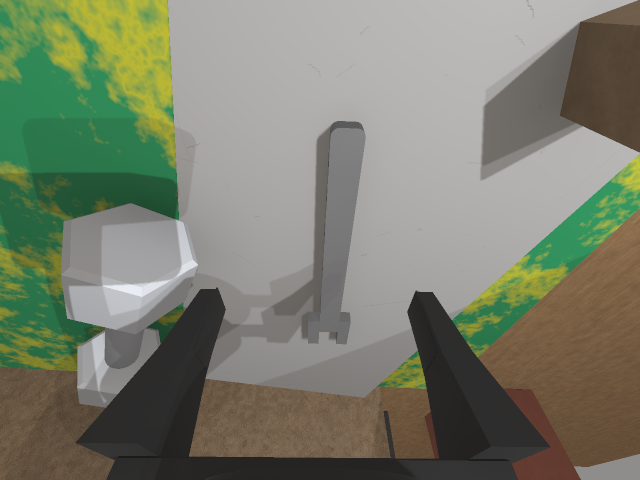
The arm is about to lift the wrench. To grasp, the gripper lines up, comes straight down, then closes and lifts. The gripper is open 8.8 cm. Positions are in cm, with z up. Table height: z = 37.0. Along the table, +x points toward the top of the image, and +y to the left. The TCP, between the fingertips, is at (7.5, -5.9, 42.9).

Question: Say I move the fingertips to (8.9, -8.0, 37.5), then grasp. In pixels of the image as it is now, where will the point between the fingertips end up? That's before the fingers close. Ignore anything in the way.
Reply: (354, 208)

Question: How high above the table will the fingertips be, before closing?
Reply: 0.5 cm

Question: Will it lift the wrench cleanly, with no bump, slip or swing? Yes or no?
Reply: Yes

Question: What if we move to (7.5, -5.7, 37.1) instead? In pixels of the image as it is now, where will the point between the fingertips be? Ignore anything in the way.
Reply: (315, 223)

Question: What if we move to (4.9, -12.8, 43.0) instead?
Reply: (448, 330)

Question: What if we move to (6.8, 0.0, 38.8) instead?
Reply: (219, 249)

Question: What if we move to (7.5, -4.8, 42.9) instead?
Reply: (292, 300)
